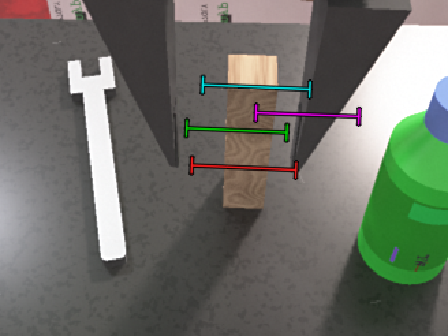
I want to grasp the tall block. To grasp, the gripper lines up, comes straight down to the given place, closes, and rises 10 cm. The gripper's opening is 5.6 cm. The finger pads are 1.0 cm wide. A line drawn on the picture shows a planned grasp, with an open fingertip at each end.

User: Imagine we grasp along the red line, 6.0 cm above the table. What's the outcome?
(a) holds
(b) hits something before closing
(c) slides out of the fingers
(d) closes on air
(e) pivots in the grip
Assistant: d
